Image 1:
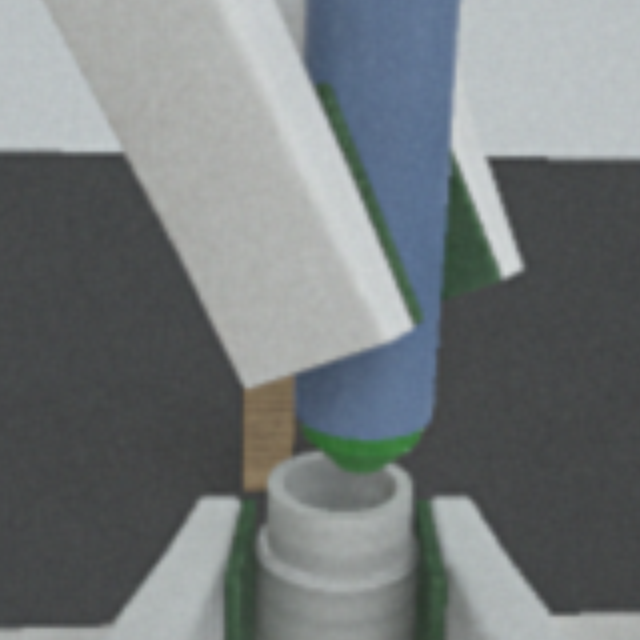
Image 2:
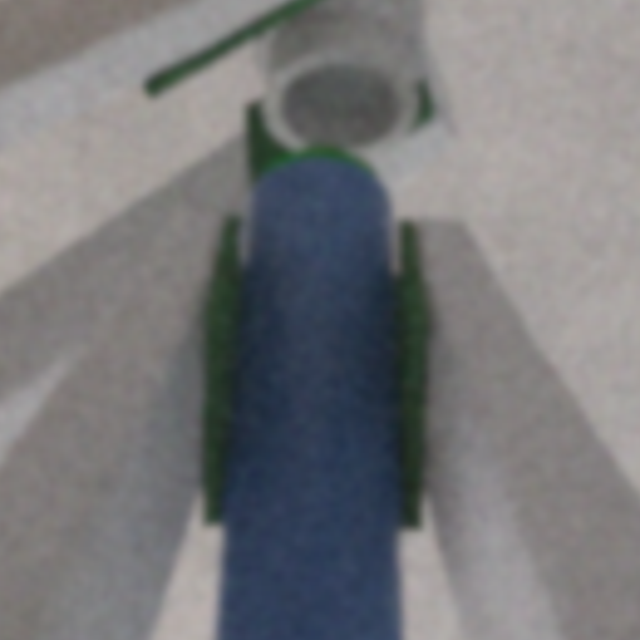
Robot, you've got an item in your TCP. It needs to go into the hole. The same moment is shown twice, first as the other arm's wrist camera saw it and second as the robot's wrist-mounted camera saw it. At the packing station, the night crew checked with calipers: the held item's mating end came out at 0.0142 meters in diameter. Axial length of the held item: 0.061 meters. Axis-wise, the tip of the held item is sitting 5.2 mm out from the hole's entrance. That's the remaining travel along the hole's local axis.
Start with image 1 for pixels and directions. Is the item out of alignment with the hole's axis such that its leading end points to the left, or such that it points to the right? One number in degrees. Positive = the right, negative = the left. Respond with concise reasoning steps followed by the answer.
Leading end at (360, 461)
50 mm back along its center line: (380, 42)
If it were straight, that would be at (382, 42)
The difference has a component of 1.8 px to the left
At about 9.35 px/mm, that's 1.8 / 9.35 = 0.2 mm
Its back end leans asin(0.2 / 50) = 0° that way
Answer: 0

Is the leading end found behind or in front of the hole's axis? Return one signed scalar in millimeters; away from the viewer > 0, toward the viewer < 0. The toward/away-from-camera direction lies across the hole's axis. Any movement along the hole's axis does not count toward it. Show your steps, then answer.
Image 1: leading end at (360, 461), hole at (340, 483)
Image 2: leading end at (321, 163), hole at (340, 108)
Let g be the gap along the axis, d the offset away from image 1's camera, and s the offset to the right in image 1
s ≈ 2.3 mm
In image 1 it looks 2.7 mm out along the axis: 0.88 g + 0.47 d = 2.7
In image 2 it looks -2.1 mm across the axis (right is positive): 0.86 d + 0.51 s = -2.1
Solving: g = 5.1 mm, d = -3.8 mm
Answer: -3.8

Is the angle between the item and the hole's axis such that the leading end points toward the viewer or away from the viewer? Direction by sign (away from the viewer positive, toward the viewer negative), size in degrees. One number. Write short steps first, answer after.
If it were straight, the item would be seen about 63° from end-on
It's seen about 63° from end-on
Its back end leans 63 - 63 = 0°
Answer: 0
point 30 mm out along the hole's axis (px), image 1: (351, 255)
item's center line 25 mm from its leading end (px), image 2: (316, 340)
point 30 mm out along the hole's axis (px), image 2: (337, 316)
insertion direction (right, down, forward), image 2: [0.02, -0.62, 0.78]
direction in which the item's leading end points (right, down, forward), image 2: [0.02, -0.62, 0.78]
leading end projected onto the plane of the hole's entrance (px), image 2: (321, 131)
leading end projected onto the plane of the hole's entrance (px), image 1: (358, 499)
